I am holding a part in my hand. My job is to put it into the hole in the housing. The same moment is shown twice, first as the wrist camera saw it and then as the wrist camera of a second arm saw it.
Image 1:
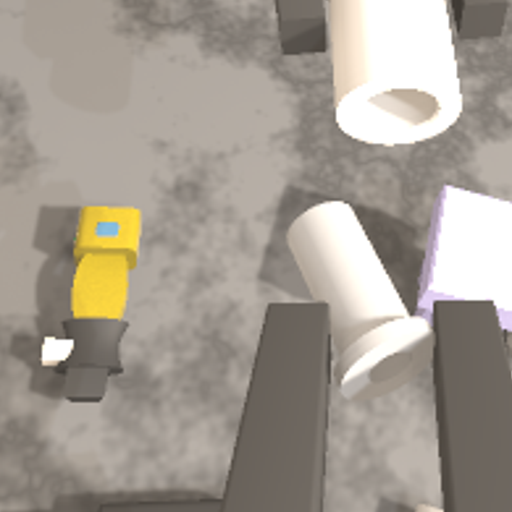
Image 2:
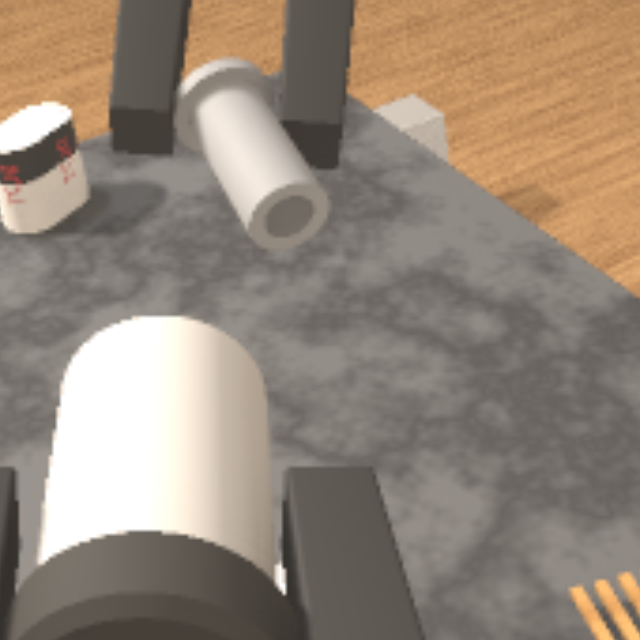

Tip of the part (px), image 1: [320, 226]
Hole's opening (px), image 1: [399, 111]
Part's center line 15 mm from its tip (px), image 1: [366, 318]
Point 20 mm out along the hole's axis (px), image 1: [412, 229]
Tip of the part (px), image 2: [289, 216]
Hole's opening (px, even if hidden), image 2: [164, 400]
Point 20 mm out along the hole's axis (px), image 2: [169, 278]
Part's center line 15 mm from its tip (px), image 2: [239, 135]
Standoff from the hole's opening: 21.9 mm
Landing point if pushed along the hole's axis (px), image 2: [302, 343]
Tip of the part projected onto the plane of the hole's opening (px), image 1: [314, 91]
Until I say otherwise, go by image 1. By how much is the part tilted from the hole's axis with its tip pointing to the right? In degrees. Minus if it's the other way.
-21
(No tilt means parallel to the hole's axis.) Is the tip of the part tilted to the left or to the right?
The tip is tilted to the left.
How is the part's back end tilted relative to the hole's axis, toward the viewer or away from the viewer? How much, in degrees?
9° toward
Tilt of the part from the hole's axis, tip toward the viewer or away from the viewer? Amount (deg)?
9° away
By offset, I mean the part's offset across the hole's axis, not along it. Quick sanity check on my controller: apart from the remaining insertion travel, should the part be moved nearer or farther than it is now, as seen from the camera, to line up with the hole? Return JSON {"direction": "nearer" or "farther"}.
{"direction": "farther"}
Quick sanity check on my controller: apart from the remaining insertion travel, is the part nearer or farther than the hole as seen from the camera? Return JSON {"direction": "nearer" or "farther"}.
{"direction": "nearer"}
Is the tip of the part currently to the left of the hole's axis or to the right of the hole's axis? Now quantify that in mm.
12.6 mm left
